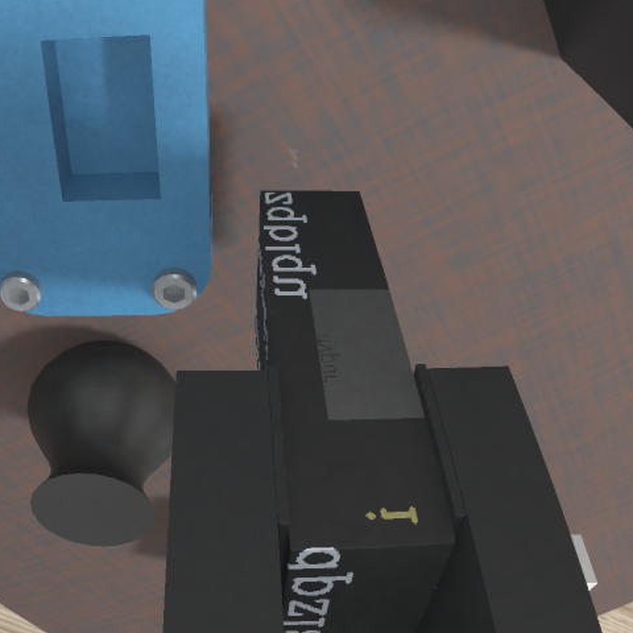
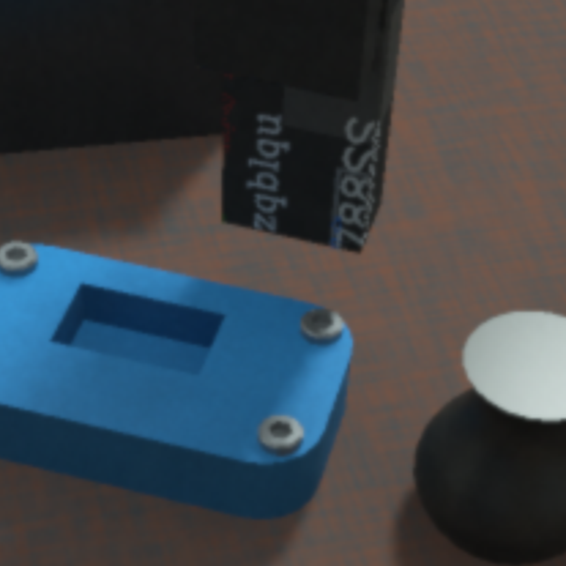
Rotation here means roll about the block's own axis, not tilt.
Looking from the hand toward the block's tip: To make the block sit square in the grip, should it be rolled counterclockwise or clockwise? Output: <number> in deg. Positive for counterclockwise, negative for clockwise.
0
